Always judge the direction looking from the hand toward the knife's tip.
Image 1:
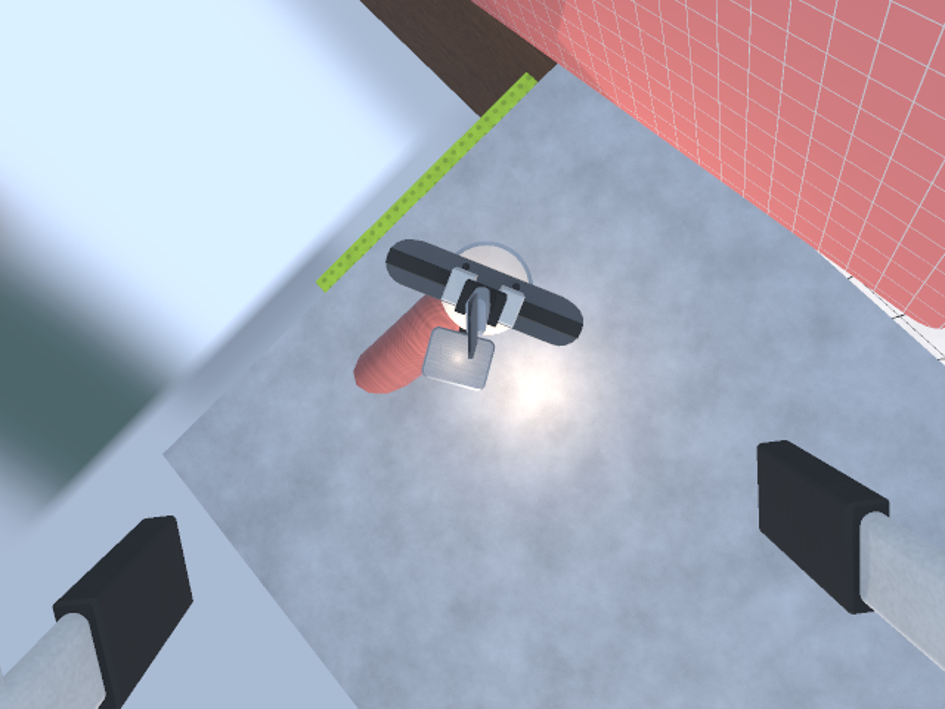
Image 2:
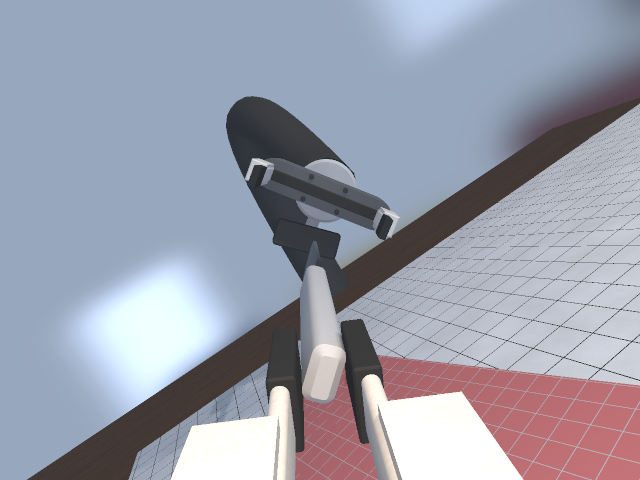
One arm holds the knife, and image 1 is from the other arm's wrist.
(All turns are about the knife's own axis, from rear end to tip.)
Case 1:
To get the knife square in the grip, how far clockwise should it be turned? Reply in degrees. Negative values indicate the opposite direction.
-22
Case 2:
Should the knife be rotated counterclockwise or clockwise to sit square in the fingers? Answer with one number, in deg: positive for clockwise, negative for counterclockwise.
-22
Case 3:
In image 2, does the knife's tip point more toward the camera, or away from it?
Away
